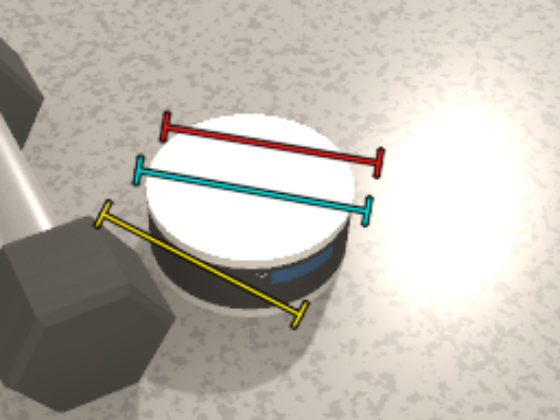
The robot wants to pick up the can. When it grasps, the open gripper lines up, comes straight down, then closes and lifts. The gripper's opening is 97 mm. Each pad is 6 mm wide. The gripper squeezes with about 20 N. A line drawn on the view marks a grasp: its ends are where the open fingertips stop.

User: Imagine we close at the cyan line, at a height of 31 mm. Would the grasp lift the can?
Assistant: Yes.
